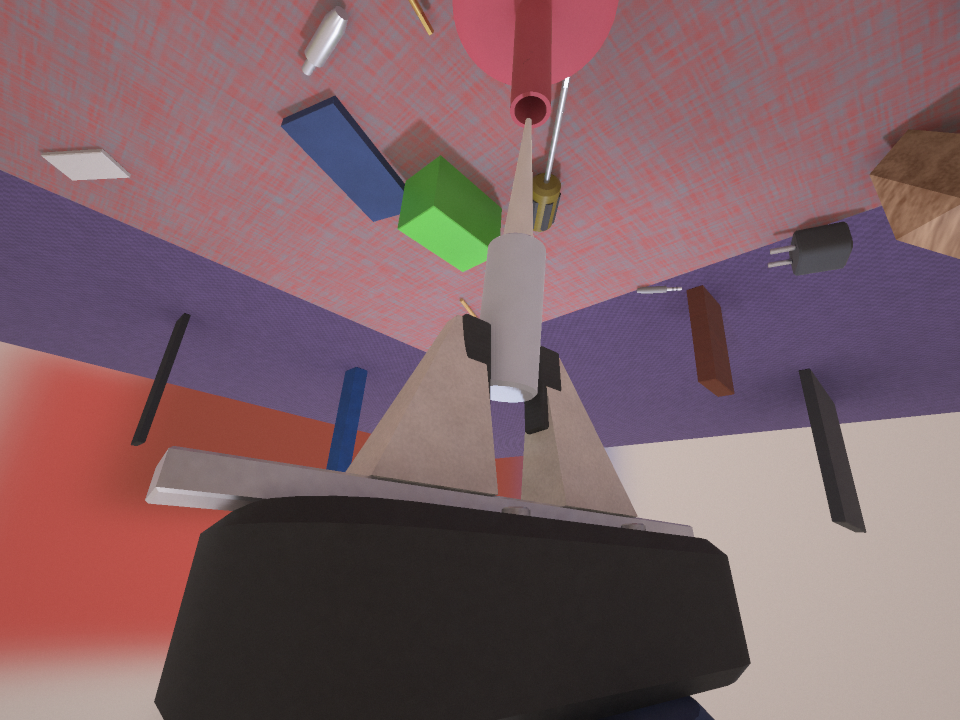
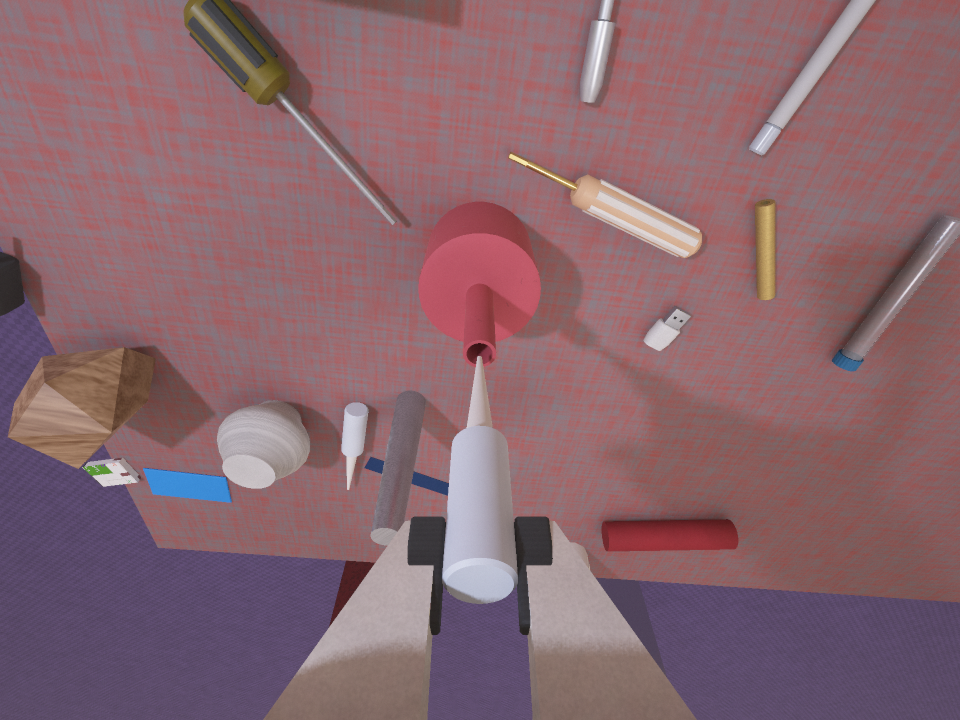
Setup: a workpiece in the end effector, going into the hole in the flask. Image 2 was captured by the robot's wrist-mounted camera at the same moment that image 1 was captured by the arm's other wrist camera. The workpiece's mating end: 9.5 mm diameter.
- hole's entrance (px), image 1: [530, 110]
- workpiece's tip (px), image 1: [528, 120]
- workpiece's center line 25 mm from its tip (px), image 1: [523, 180]
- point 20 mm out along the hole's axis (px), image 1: [528, 155]
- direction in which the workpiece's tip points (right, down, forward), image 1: [0.10, -0.93, 0.34]
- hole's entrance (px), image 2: [479, 354]
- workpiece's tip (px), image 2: [479, 357]
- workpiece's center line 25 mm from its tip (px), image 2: [479, 395]
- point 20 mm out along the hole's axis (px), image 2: [479, 384]
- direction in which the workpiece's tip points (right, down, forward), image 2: [0.00, -0.54, 0.84]
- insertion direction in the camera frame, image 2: [0.00, -0.58, 0.81]
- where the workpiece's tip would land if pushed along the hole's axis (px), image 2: [479, 352]
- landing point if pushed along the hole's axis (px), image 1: [528, 112]

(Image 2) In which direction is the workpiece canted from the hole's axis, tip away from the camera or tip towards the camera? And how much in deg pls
3 degrees away

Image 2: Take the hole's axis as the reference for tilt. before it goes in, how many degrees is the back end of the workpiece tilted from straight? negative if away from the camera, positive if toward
+3°

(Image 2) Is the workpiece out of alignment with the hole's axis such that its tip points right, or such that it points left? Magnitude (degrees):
0 degrees

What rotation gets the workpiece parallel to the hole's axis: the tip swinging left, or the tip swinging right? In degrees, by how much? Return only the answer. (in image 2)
0 degrees

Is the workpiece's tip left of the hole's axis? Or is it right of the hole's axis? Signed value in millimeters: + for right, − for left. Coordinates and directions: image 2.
0.0
